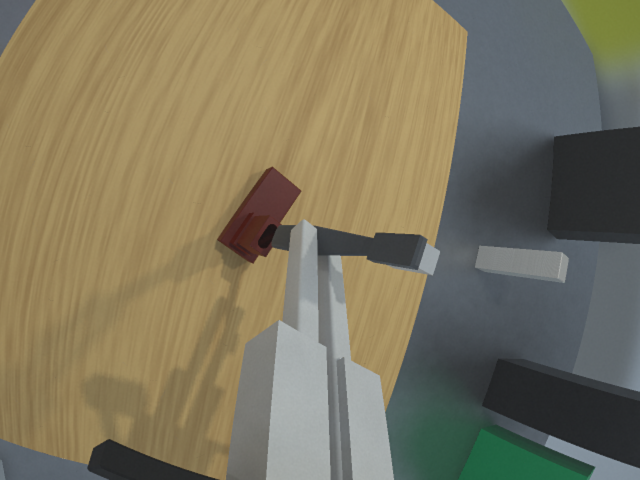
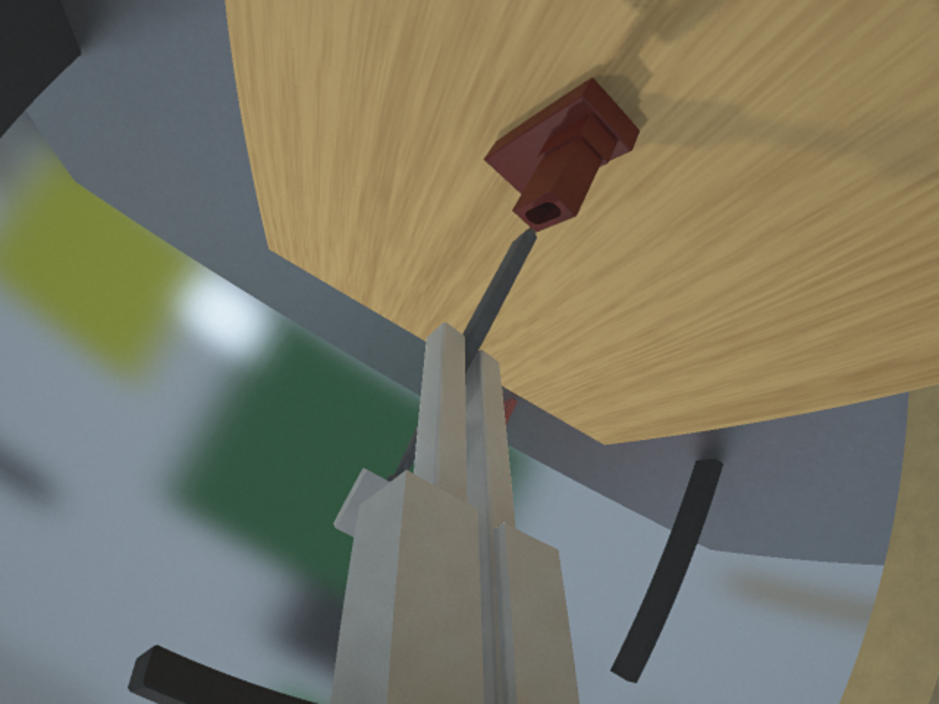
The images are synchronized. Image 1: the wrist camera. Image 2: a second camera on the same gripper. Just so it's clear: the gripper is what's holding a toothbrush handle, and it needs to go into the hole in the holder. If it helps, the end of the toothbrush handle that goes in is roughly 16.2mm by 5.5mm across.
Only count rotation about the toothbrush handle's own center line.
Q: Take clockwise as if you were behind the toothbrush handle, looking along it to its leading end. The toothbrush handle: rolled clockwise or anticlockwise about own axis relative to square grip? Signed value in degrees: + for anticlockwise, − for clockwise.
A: +12.2

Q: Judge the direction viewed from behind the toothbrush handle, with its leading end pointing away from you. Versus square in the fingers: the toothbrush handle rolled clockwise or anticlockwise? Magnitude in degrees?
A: anticlockwise, 12.2 deg

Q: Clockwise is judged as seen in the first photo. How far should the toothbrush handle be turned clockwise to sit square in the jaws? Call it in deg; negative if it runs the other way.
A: +12.2
